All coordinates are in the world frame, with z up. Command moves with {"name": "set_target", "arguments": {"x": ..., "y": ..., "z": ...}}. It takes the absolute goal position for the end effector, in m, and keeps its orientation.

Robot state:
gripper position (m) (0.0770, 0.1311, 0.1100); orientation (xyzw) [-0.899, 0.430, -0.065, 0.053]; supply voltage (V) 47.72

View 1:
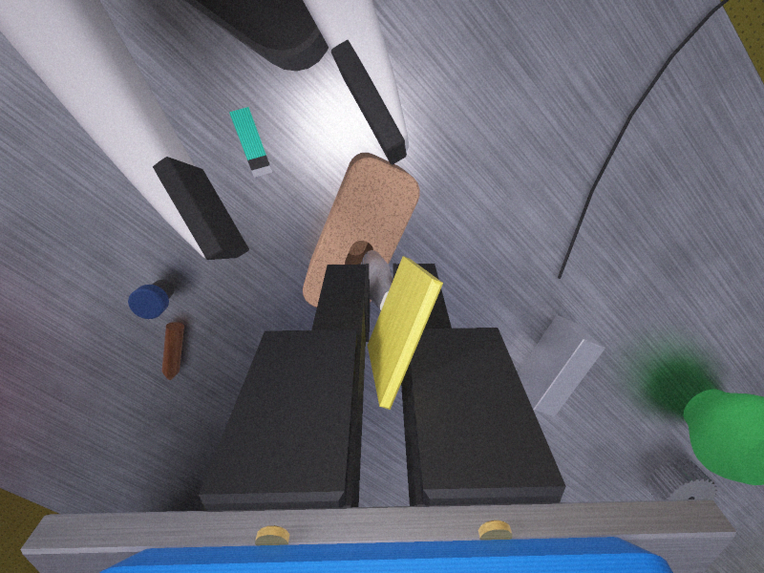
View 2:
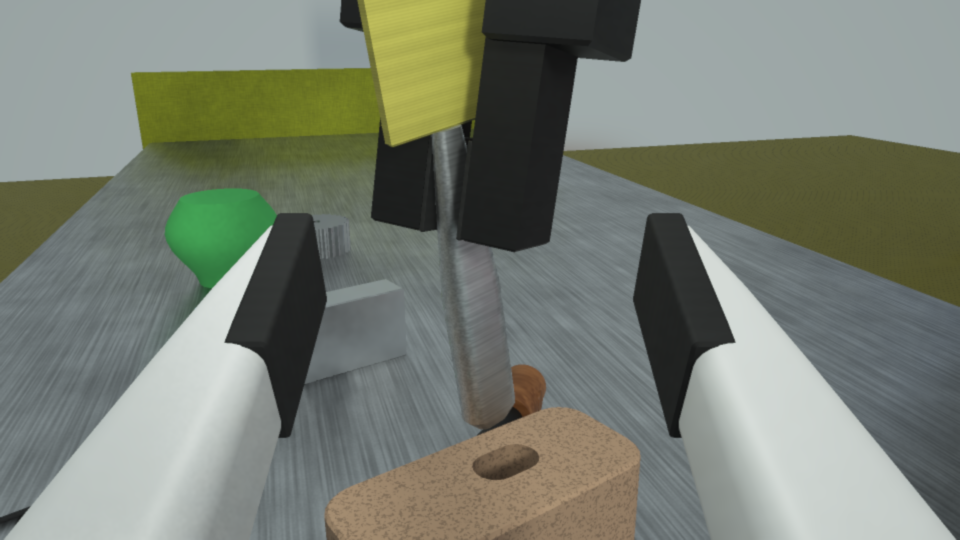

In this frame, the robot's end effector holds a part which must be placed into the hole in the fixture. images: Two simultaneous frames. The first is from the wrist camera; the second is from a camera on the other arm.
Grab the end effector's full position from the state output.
(0.0770, 0.1311, 0.1100)
